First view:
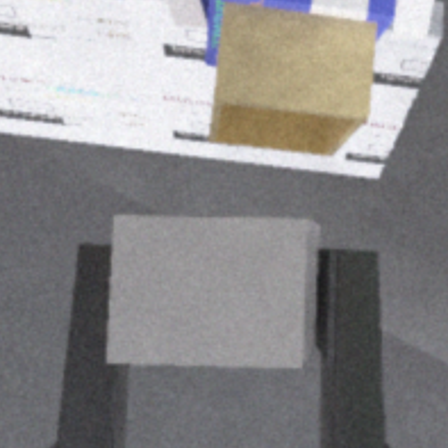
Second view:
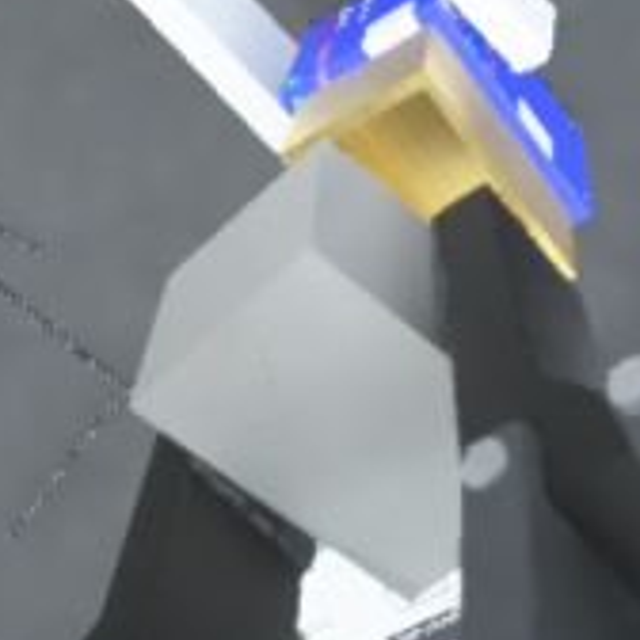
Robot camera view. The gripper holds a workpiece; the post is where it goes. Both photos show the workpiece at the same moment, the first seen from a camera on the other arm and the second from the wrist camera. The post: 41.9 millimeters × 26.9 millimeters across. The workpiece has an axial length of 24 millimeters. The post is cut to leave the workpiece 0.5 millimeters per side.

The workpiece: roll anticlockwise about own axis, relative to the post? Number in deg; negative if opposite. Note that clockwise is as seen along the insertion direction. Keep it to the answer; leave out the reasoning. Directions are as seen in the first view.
+11
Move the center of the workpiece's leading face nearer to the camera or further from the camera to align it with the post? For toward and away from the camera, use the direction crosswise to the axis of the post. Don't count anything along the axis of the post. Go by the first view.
further
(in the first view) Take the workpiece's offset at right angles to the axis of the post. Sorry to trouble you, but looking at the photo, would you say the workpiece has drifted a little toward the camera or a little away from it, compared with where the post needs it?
toward
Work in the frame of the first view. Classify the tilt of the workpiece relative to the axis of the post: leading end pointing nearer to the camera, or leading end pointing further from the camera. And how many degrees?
4° nearer
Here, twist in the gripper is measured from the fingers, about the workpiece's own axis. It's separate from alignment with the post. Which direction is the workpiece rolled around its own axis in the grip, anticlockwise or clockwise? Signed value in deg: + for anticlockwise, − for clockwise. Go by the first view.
+9
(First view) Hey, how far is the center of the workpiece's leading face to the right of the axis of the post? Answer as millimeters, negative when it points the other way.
-7.4
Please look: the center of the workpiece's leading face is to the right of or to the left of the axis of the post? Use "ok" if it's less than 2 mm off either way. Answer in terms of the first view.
left
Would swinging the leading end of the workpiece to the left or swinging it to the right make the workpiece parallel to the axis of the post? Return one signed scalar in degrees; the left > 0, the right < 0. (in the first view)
-4
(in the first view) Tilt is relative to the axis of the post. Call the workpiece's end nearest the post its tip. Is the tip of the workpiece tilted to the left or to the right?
The tip is tilted to the left.
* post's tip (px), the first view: (280, 131)
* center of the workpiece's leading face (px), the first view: (231, 219)
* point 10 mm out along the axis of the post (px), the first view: (274, 183)
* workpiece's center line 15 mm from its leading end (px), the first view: (228, 301)
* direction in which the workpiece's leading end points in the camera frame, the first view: [0.02, -0.99, 0.11]
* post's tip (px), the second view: (428, 215)
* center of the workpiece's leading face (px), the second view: (368, 305)
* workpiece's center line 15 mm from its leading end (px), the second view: (365, 385)
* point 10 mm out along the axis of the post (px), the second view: (423, 255)
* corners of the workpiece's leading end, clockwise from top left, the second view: (169, 275), (323, 134), (562, 333), (407, 454)
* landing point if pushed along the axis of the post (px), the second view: (383, 229)
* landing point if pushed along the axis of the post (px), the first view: (241, 125)
